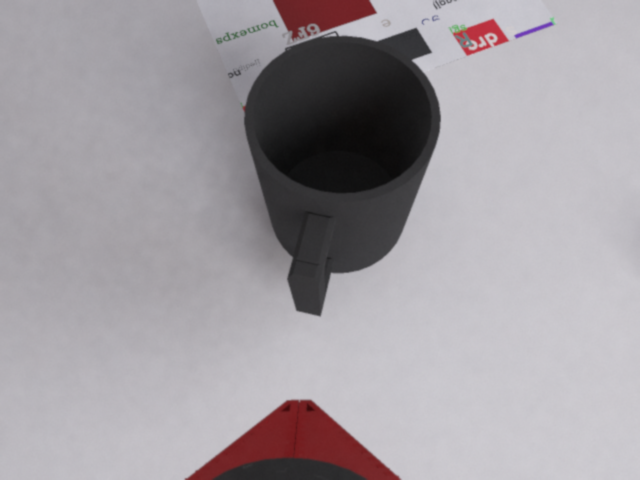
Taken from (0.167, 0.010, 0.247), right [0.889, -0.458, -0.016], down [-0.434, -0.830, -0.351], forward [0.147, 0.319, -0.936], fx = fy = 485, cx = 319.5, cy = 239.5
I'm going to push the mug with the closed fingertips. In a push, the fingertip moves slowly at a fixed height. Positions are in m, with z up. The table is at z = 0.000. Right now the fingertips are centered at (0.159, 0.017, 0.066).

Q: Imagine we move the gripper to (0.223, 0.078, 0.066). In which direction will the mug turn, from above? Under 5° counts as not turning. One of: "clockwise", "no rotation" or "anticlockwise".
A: anticlockwise

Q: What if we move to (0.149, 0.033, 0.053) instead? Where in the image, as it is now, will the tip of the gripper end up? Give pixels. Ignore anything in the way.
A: (259, 387)

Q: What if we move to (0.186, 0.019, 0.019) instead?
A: (356, 382)

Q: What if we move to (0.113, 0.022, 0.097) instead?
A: (139, 476)

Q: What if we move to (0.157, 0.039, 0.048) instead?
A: (273, 366)

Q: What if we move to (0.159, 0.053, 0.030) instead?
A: (268, 340)

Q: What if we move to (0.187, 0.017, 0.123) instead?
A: (385, 359)

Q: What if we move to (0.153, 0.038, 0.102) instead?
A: (244, 355)

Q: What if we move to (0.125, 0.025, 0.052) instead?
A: (211, 438)
